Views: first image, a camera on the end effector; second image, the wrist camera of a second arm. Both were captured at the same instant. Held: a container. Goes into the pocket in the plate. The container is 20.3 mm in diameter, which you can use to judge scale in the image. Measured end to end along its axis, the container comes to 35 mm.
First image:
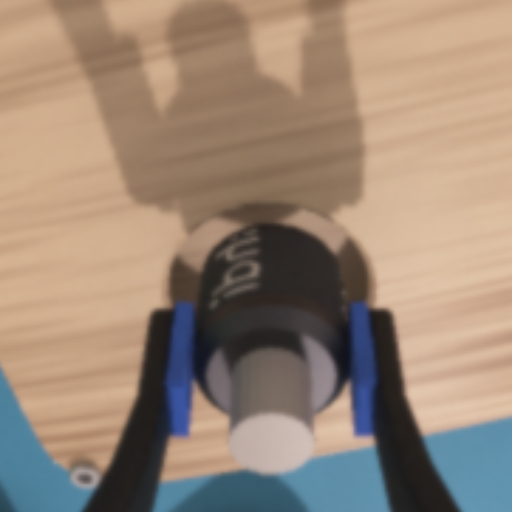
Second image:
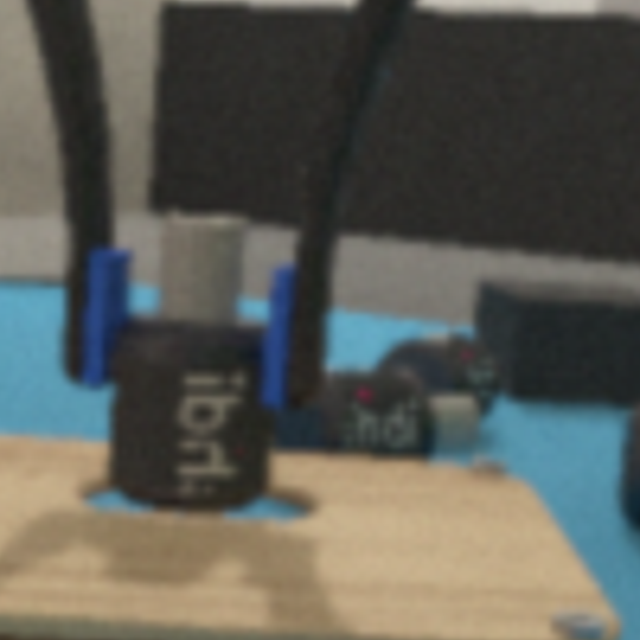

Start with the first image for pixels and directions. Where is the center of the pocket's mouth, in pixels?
(268, 294)
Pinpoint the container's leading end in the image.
(271, 274)
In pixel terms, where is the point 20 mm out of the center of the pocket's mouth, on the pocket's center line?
(268, 383)
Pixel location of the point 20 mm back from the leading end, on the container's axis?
(271, 363)
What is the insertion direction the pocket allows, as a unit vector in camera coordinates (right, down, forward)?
[0.00, -0.44, 0.90]
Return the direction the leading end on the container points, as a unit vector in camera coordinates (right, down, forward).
[0.00, -0.44, 0.90]
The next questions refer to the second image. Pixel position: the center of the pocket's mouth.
(198, 496)
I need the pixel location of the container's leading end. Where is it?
(187, 500)
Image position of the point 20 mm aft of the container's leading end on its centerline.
(197, 340)
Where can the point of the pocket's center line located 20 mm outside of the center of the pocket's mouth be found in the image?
(208, 339)
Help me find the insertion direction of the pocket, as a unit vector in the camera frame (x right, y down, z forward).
[-0.07, 0.99, 0.14]
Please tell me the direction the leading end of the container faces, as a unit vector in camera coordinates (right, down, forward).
[-0.07, 0.99, 0.14]
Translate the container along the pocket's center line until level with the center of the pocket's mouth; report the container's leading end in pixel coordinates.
(187, 501)
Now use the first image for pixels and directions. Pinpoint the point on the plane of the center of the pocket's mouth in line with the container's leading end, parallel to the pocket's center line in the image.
(271, 274)
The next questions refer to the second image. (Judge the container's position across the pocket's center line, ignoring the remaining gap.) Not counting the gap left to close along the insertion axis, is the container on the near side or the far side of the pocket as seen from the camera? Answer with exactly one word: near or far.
near
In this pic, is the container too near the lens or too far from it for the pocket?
Too near
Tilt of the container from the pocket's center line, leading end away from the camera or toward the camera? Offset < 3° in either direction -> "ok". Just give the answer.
ok
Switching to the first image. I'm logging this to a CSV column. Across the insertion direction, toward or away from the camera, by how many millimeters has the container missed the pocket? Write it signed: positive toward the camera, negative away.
3.6
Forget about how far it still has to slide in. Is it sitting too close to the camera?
Yes
